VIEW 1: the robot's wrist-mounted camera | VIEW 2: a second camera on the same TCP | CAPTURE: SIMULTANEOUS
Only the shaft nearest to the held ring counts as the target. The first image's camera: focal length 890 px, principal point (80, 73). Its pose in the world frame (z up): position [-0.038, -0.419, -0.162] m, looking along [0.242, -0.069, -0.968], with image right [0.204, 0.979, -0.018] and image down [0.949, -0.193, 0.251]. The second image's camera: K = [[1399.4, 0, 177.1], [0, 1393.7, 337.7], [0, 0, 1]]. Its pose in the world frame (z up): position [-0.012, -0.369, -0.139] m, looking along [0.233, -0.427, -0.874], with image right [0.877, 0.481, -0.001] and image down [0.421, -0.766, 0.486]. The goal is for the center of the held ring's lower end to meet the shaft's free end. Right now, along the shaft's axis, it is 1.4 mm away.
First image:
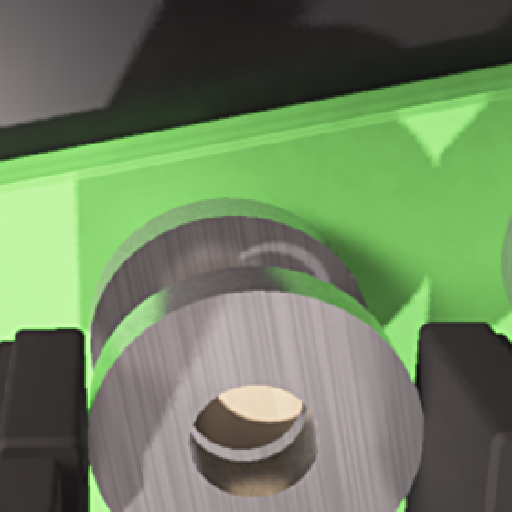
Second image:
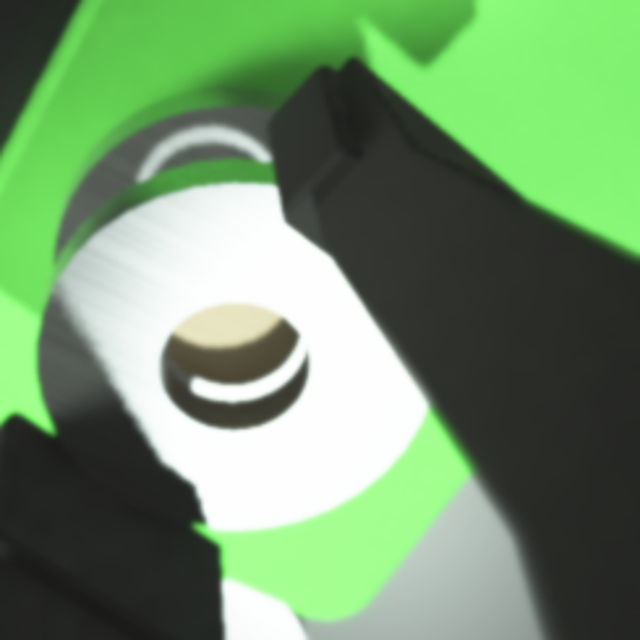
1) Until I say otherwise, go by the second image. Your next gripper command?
It's lined up and straight, so slide it straight on.
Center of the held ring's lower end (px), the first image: (245, 408)
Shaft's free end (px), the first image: (243, 399)
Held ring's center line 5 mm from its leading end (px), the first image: (254, 441)
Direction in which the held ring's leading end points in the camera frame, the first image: [0.02, -0.25, 0.97]
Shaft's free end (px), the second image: (232, 327)
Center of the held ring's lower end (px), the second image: (232, 336)
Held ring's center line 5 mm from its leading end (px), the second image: (234, 366)
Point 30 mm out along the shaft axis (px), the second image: (248, 551)
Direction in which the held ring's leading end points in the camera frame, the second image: [0.00, -0.49, 0.87]
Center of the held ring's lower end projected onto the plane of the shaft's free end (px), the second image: (232, 327)
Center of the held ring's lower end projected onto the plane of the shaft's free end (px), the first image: (243, 399)
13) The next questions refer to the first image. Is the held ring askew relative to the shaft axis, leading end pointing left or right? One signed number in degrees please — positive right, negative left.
0
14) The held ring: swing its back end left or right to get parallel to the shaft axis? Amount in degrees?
0°
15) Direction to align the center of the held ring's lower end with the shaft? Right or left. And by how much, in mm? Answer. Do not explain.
0.0 mm
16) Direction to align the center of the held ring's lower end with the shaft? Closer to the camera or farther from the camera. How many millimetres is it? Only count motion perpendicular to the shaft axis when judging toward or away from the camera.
0.0 mm
